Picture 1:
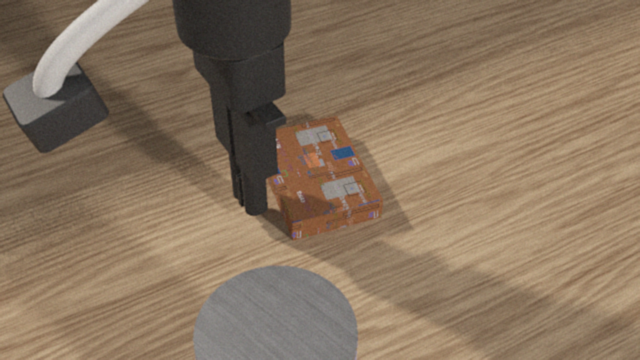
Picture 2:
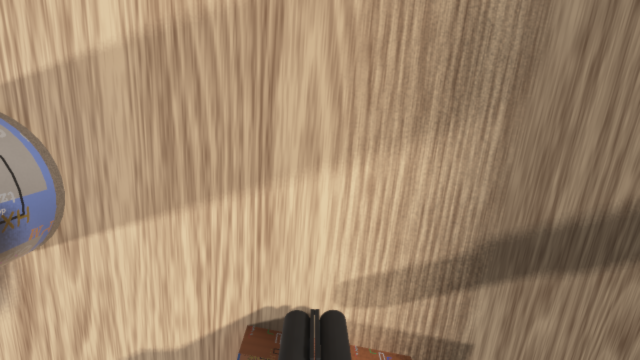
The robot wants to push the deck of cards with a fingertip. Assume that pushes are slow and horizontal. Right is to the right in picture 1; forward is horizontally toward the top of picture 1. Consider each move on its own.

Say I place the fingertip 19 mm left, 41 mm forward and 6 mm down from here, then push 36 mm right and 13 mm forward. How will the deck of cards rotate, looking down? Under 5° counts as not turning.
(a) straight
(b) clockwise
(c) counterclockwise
b

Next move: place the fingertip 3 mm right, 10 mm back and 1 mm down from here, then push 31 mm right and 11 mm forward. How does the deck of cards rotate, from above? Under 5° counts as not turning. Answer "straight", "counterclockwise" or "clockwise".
counterclockwise

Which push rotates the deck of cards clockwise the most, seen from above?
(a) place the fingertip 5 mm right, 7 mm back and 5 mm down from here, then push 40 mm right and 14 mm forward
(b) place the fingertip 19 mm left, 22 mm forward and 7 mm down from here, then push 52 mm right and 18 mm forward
(b)

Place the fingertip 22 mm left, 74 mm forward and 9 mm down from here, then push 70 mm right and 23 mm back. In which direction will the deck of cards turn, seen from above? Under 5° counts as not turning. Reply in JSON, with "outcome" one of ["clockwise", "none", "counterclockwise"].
{"outcome": "clockwise"}

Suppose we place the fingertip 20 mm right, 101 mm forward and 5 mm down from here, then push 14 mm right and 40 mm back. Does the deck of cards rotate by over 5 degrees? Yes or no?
No

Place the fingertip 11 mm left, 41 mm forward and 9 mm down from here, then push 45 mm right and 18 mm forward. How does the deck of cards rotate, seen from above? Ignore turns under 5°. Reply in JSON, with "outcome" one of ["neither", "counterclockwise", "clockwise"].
{"outcome": "clockwise"}

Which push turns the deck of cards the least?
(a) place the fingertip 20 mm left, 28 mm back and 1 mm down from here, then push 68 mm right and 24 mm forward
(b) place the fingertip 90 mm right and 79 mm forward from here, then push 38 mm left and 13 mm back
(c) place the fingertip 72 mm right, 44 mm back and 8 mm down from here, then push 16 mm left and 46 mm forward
(c)
